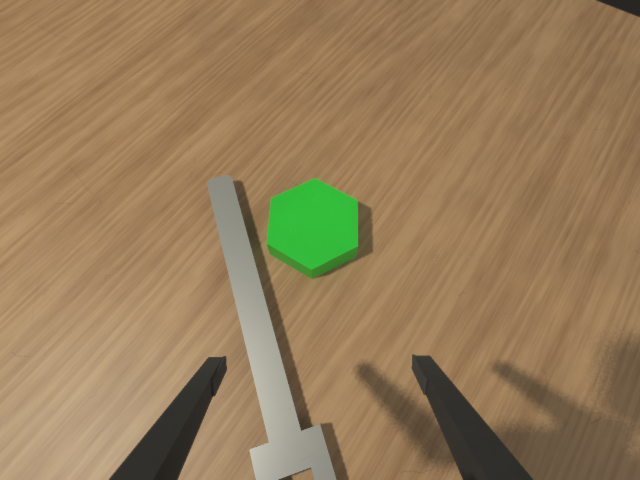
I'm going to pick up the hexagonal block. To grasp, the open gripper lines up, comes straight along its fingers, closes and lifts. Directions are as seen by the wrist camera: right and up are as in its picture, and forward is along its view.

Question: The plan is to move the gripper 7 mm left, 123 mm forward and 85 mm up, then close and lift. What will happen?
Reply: The fingers miss it, and close on air.
